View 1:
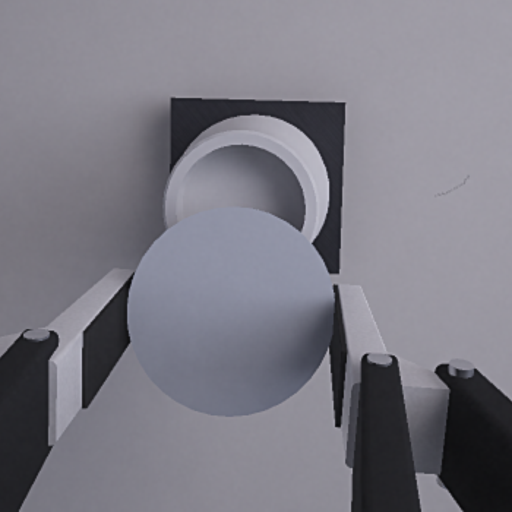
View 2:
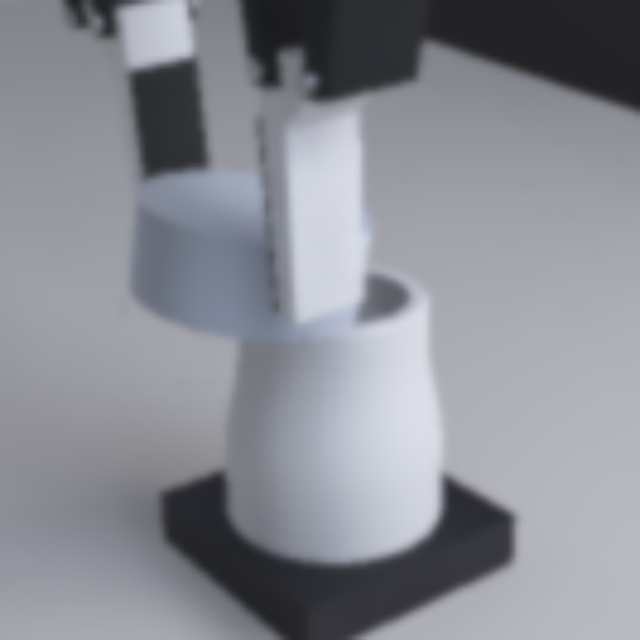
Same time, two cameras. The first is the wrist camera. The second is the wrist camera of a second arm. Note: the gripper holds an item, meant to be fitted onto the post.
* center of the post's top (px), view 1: [240, 209]
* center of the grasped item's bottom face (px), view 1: [234, 298]
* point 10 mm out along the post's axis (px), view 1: [237, 214]
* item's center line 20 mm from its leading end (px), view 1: [232, 310]
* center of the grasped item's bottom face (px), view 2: [243, 296]
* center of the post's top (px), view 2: [331, 295]
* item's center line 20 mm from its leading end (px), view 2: [255, 209]
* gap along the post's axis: 5.7 mm
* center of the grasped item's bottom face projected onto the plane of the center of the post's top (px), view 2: [244, 320]
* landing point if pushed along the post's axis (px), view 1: [236, 292]

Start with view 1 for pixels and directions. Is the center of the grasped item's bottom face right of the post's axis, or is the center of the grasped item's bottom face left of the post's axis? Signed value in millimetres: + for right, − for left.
-1.3

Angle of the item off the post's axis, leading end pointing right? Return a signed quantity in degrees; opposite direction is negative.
-4.7

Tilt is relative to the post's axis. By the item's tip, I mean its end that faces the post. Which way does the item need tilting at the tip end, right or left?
Right

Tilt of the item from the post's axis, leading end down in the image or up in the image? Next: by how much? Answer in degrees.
down, 8.2°

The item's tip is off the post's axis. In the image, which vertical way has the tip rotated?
Down

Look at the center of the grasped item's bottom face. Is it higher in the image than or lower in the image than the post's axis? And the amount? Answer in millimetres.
lower, 24.1 mm

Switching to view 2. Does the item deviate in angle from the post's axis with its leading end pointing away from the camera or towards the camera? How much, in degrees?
towards, 1.1°
